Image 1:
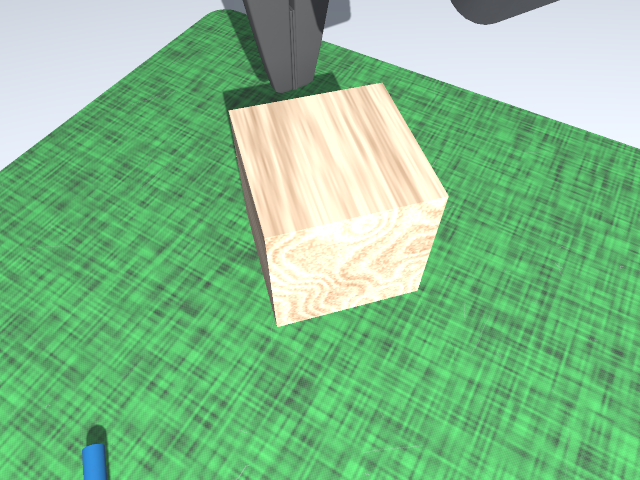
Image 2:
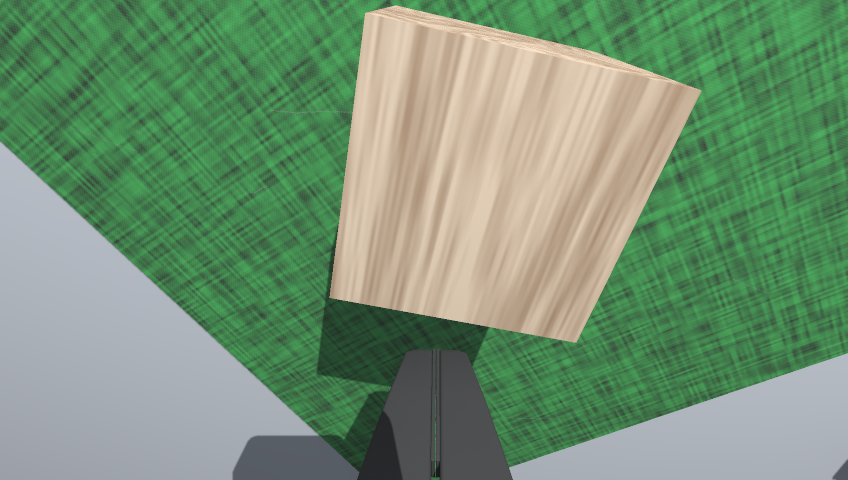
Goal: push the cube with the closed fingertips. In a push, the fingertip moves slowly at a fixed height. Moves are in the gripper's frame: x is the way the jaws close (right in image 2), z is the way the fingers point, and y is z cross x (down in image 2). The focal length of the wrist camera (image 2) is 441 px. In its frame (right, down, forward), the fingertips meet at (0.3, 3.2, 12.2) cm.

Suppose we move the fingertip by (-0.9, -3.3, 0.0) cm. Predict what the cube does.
It slides, and turns clockwise by about 10° (seen from above).
